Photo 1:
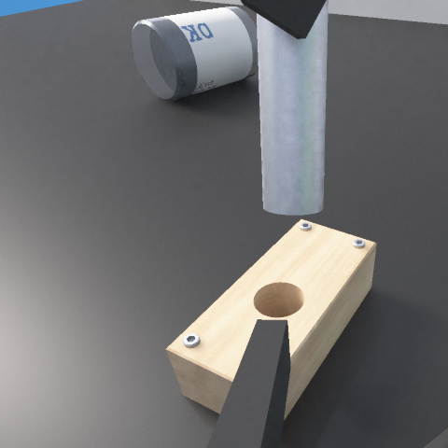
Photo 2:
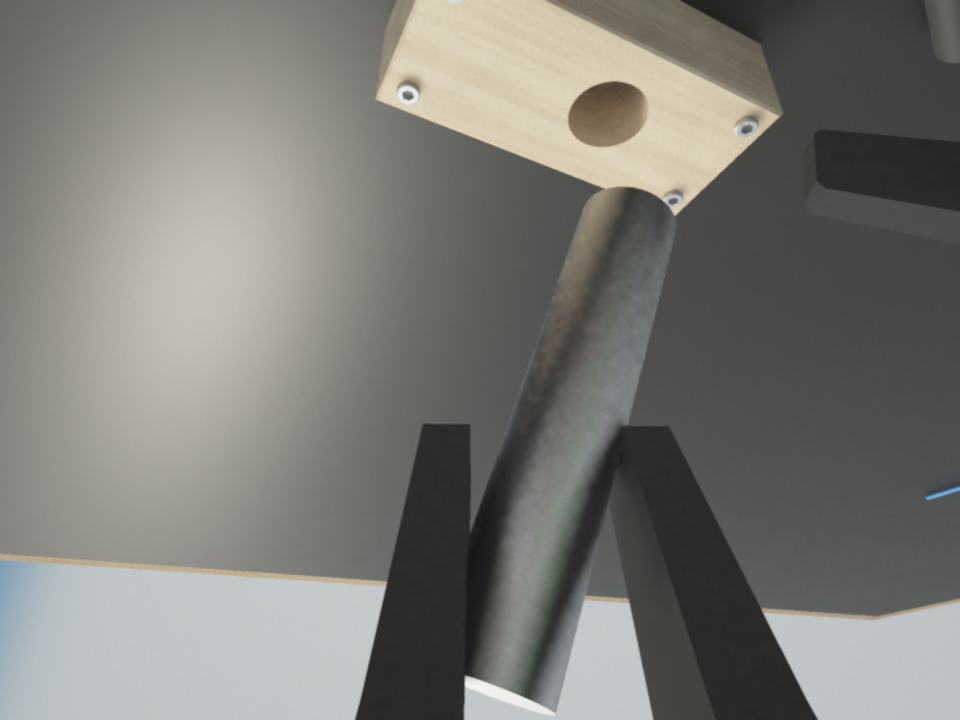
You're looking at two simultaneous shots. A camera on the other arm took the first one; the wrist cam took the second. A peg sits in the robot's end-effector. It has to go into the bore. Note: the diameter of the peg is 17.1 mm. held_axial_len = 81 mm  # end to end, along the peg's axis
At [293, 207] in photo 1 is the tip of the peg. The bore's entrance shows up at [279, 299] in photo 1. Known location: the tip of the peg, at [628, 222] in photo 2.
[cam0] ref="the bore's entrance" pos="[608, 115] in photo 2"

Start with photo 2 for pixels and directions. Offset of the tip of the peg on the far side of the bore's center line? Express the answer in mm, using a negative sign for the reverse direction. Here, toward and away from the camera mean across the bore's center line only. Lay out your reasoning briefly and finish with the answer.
Photo 2: tip at [628, 222], bore at [608, 115]
Photo 1: tip at [293, 207], bore at [279, 299]
Let g be the gap along the axis, d the offset away from photo 2's camera, and s the offset to the right in photo 2
s ≈ 1.2 mm
In photo 2 it looks 18.8 mm out along the axis: 0.64 g + 0.77 d = 18.8
In photo 1 it looks 6.1 mm across the axis (right is positive): -1.0 d + 0.1 s = 6.1
Solving: g = 36.6 mm, d = -6.0 mm
Answer: -6.0

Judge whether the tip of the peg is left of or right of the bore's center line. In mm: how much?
Right, 1.2 mm

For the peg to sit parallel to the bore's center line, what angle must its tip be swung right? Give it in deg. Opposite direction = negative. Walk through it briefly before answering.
Tip at [628, 222]
50 mm back along its center line: [555, 467]
If it were straight, that would be at [664, 484]
The difference has a component of 104.8 px left
At about 6.99 px/mm, that's 104.8 / 6.99 = 15.0 mm
Its back end leans asin(15.0 / 50) = 17° that way, so its tip points right
Answer: -17
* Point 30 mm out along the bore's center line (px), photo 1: [273, 226]
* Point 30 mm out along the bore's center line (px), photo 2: [621, 219]
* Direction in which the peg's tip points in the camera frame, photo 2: [0.32, -0.81, 0.48]
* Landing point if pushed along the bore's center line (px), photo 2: [610, 91]
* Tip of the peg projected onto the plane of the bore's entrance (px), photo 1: [297, 298]
